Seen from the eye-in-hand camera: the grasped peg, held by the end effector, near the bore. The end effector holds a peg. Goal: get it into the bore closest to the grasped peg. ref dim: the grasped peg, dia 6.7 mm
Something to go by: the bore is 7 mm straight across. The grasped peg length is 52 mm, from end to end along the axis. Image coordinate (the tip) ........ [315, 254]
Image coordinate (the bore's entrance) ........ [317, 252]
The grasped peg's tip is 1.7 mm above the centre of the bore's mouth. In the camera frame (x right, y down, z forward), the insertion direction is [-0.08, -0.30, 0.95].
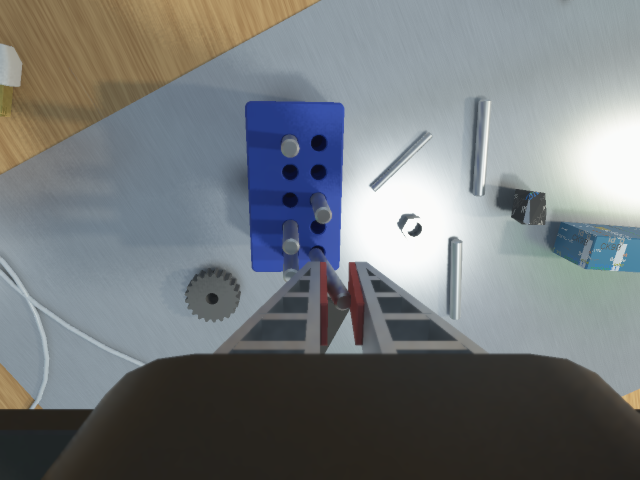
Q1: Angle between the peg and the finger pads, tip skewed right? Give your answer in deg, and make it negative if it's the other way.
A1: -12
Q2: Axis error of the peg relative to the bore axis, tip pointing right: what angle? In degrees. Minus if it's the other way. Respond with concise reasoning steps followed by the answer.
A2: Tip at [315, 254]
50 mm back along its center line: [342, 300]
If it were straight, that would be at [324, 303]
The difference has a component of 18.0 px right
At about 2.87 px/mm, that's 18.0 / 2.87 = 6.3 mm
Its rear end leans asin(6.3 / 50) = 7° that way, so its tip points left
So: -7
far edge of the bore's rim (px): [318, 259]
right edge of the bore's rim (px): [324, 251]
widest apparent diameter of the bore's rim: 15 px
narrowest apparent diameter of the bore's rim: 14 px
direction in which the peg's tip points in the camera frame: [-0.20, -0.29, 0.94]
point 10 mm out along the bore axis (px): [319, 260]
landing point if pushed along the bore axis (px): [315, 253]
